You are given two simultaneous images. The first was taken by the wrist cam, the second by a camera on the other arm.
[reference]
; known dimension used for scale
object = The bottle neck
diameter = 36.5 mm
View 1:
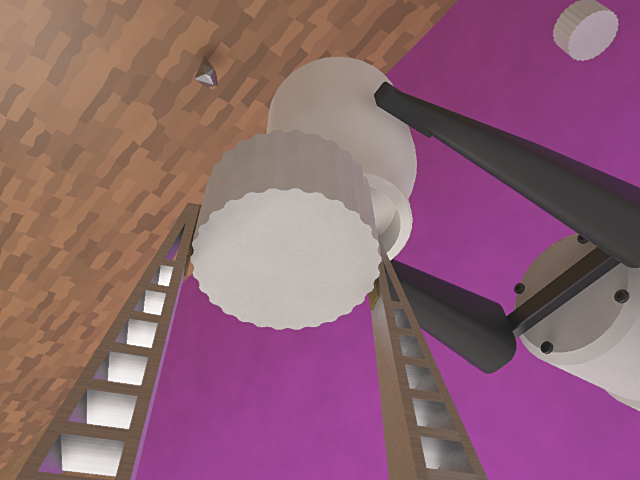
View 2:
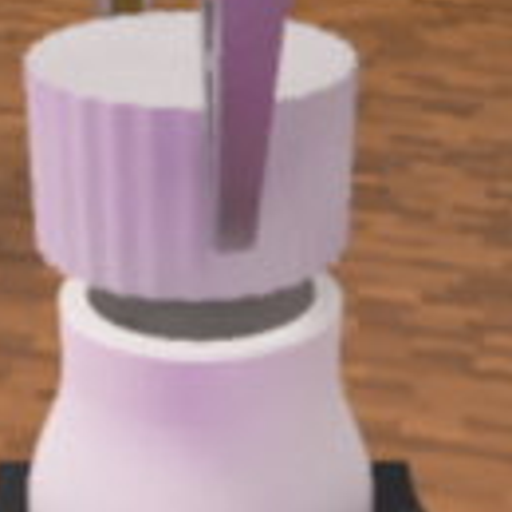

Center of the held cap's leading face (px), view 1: (288,203)
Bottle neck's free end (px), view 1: (345,229)
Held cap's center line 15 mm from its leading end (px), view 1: (287,240)
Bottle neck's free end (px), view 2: (200,289)
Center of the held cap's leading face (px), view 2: (191,234)
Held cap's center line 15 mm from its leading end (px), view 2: (191,128)
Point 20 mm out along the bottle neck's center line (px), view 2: (200,137)
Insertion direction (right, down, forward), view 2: [0.00, 0.83, 0.55]
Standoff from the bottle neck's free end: 0.1 mm
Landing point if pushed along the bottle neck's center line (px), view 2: (191,235)
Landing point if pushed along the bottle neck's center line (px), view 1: (288,203)
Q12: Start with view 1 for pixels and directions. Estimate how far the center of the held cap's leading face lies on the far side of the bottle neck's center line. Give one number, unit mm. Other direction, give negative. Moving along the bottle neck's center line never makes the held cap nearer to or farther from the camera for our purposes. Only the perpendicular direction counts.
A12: -9.4
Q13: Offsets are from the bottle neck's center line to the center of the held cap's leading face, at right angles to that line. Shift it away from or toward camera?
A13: Away
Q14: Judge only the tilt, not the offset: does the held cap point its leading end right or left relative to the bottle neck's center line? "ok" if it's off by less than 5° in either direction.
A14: ok
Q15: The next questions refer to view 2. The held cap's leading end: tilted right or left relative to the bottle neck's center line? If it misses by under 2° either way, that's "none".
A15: none
